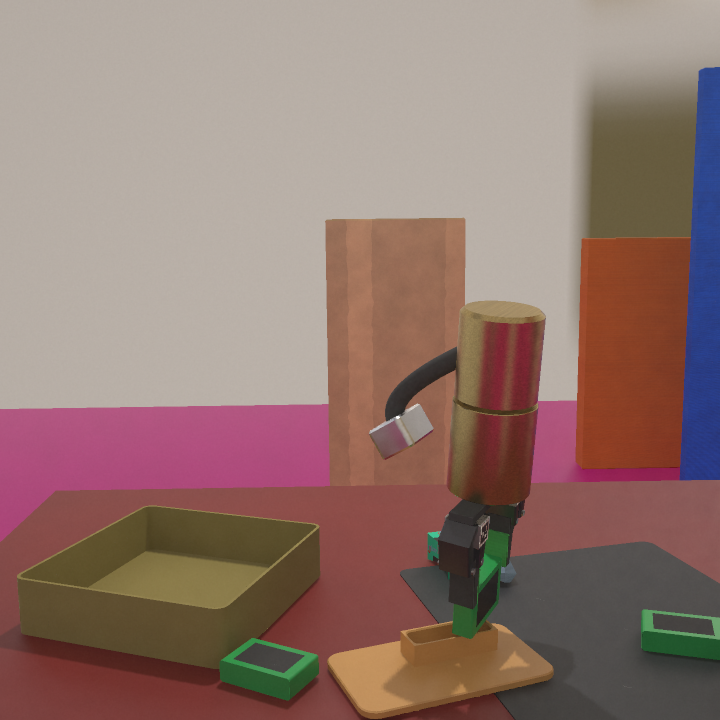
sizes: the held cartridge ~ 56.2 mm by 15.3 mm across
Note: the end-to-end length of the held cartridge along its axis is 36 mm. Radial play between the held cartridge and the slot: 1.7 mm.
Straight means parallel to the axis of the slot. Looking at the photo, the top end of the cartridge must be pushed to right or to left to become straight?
left

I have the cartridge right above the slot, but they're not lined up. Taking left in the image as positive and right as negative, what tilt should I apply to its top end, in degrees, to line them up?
3°

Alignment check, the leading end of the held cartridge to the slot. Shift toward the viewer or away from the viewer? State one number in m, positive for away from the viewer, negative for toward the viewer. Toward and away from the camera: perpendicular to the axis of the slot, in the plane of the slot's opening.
-0.0162

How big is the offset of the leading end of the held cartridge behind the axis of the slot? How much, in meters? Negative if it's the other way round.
+0.0162

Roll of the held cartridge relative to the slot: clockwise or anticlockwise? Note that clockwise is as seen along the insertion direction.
Anticlockwise

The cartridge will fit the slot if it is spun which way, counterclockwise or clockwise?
clockwise

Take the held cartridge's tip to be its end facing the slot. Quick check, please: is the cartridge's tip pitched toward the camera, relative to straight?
No

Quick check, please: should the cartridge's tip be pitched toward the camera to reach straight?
Yes

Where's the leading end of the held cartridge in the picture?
(475, 617)

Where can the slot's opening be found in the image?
(449, 630)

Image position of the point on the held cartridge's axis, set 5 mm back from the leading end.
(476, 610)

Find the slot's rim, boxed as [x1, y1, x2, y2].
[405, 617, 493, 643]

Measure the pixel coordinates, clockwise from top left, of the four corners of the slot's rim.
(405, 632), (480, 617), (493, 628), (416, 643)

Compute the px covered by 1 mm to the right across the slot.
1.4

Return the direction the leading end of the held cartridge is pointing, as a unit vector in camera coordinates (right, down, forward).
[-0.03, 0.96, 0.27]

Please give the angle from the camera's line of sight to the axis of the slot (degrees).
64

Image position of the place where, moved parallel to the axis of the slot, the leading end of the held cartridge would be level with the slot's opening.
(475, 621)

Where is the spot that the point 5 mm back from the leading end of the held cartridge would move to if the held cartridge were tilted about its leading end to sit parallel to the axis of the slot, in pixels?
(476, 610)
